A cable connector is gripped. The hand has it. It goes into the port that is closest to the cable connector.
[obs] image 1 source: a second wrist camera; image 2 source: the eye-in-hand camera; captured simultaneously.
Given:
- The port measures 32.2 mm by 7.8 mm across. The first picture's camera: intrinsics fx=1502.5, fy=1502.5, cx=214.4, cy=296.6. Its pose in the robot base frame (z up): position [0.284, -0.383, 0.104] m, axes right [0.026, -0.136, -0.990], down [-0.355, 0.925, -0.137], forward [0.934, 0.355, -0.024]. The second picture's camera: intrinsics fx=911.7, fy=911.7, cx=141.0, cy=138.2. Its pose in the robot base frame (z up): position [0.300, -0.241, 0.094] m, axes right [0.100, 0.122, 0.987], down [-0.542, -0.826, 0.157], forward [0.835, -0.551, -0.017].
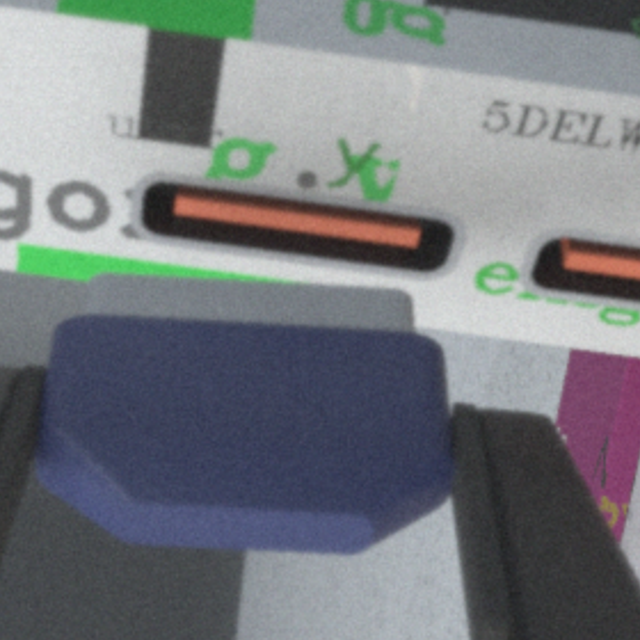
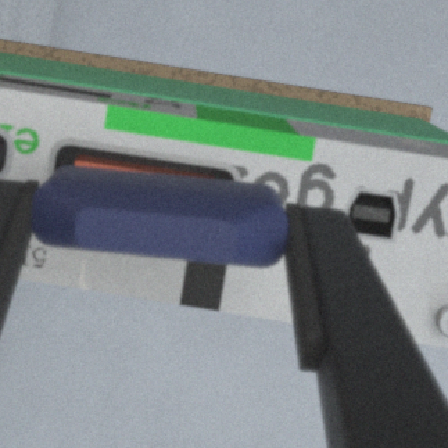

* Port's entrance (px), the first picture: (296, 227)
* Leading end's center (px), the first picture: (249, 303)
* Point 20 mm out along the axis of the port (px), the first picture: (287, 372)
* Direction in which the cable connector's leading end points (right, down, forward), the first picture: [0.04, -0.71, 0.70]
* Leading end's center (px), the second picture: (166, 195)
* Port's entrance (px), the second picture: (143, 178)
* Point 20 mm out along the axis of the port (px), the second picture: (139, 202)
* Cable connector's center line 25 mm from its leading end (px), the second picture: (156, 231)
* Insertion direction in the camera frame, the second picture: [0.04, -0.15, 0.99]
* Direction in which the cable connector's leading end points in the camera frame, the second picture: [0.08, -0.14, 0.99]
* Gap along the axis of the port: 1.17 cm
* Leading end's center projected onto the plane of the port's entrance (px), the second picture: (167, 181)
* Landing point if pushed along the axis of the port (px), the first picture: (256, 222)
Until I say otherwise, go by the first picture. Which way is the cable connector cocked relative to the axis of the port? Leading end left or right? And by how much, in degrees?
Left, 2.5°
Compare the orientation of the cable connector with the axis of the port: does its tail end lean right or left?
Right
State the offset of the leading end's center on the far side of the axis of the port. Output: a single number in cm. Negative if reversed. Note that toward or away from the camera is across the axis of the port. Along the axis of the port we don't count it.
-0.03
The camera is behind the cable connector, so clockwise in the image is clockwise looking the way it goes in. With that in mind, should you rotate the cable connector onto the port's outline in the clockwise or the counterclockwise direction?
Rotate it in the clockwise direction.
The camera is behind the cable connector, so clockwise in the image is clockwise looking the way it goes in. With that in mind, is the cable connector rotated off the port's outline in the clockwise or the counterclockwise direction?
It's rotated off in the counterclockwise direction.
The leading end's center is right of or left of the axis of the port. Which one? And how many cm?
Left, 0.42 cm
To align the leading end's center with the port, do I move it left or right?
Right
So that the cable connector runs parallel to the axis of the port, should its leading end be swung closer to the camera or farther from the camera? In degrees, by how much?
Farther, 0.3°
